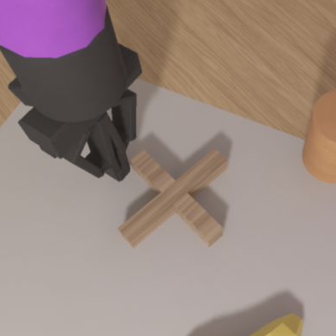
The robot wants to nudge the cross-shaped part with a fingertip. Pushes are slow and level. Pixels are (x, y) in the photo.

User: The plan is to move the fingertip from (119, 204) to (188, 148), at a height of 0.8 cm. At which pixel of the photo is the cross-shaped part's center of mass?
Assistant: (175, 196)

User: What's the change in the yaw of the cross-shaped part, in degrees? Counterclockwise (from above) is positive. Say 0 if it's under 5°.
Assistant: -52
